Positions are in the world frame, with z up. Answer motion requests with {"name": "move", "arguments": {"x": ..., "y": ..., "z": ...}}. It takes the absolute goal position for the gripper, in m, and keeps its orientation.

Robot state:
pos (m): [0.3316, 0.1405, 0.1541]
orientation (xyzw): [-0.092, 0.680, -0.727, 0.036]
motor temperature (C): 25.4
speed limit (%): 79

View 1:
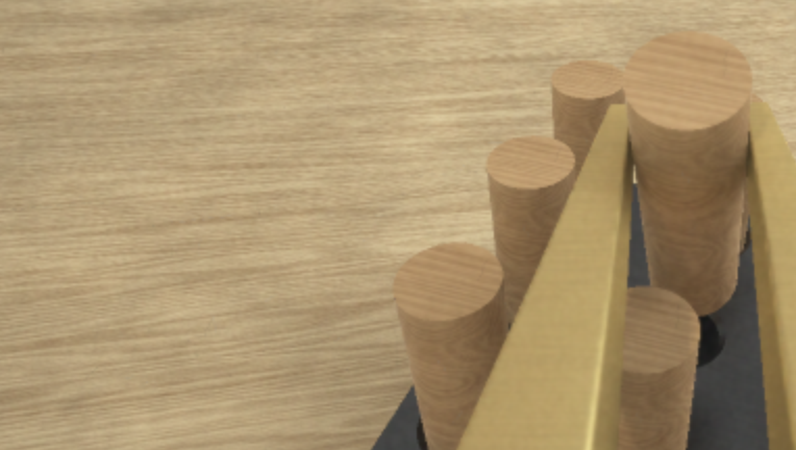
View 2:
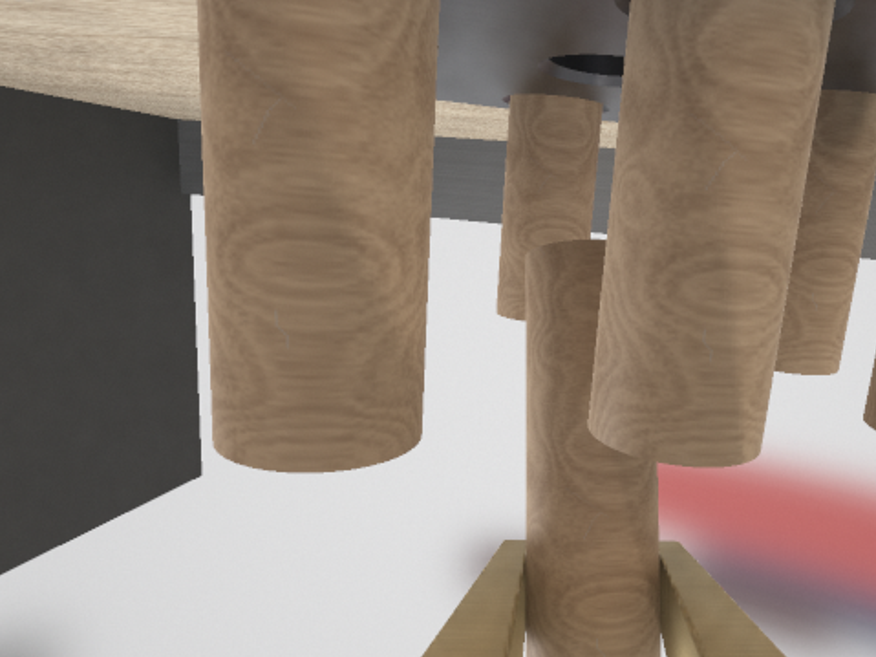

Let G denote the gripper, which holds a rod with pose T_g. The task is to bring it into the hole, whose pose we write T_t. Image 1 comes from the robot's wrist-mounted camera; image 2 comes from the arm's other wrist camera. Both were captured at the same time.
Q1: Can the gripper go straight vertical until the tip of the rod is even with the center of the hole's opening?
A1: {"name": "move", "arguments": {"x": 0.3316, "y": 0.1405, "z": 0.1164}}
